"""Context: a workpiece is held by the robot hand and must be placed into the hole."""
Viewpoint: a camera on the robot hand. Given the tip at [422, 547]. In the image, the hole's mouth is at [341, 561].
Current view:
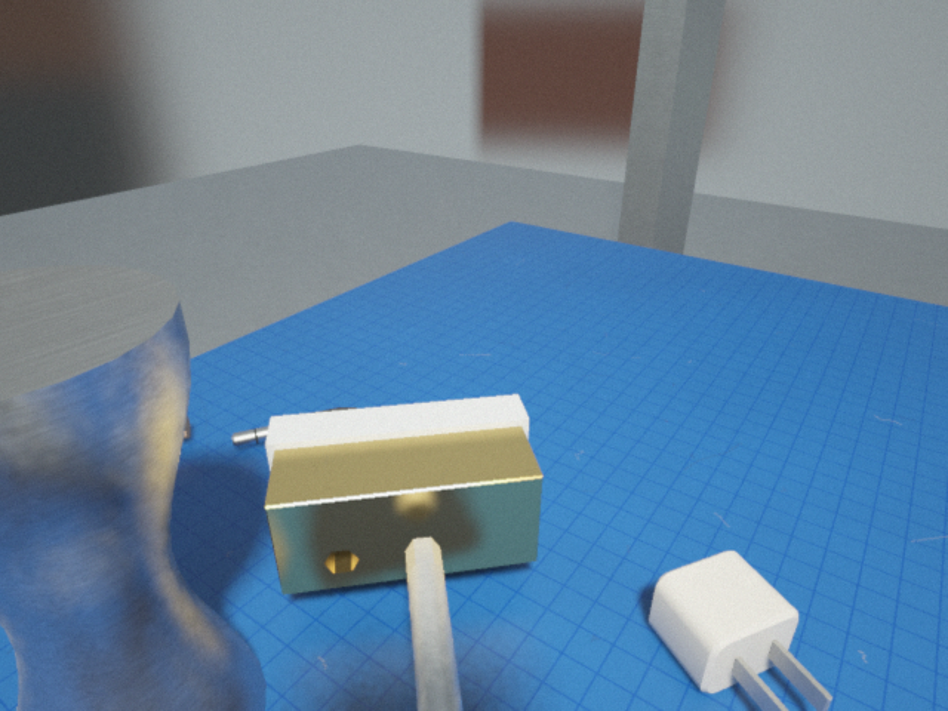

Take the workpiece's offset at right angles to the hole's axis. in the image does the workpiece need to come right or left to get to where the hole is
left
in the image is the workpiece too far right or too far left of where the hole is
too far right
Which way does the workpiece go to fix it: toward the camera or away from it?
Away from the camera, 9.4 mm.
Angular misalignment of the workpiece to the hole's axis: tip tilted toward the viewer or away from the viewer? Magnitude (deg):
0.4 degrees away
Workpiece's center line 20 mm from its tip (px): [428, 606]
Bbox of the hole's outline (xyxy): [325, 550, 358, 573]
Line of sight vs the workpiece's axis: 44.7 degrees
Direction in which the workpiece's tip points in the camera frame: [-0.15, -0.46, 0.87]
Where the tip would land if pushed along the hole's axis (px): [419, 528]
